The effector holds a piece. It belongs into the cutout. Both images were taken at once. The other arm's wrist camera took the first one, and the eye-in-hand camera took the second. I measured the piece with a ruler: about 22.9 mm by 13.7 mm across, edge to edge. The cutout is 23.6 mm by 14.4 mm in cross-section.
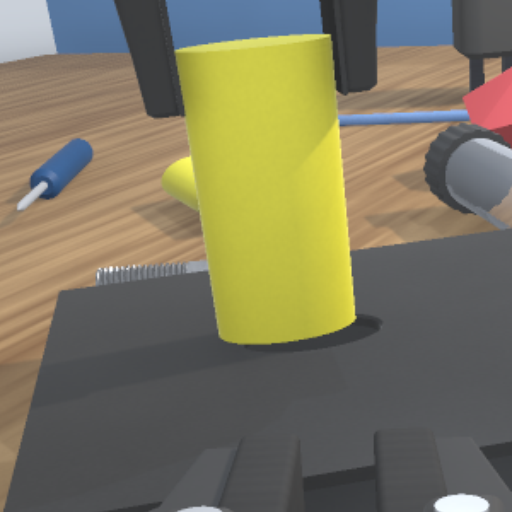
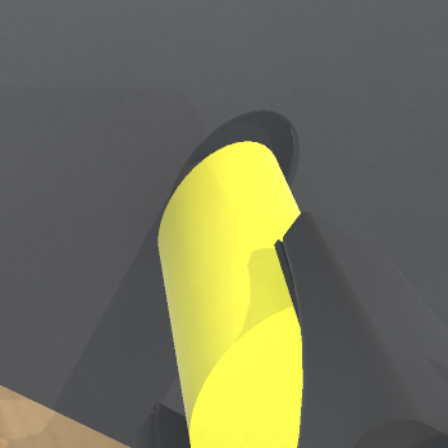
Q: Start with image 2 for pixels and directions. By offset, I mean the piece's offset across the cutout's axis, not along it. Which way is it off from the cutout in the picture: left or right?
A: Left
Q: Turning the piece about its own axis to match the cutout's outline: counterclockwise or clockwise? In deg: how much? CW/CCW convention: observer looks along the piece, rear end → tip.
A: 0 deg
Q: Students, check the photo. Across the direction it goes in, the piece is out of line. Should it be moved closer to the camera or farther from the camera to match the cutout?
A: Closer
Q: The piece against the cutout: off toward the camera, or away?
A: away
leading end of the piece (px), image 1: (287, 325)
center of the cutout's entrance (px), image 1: (311, 332)
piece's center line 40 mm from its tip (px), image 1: (257, 73)
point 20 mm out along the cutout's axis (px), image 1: (298, 214)
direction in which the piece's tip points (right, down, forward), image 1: [0.08, 0.89, 0.45]
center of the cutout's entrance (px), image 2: (233, 185)
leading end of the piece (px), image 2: (218, 210)
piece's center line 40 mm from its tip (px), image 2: (264, 369)
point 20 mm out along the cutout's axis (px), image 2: (255, 250)
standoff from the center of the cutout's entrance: 2 mm
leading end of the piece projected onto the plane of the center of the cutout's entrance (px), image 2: (216, 205)
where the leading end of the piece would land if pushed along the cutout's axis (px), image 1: (289, 335)
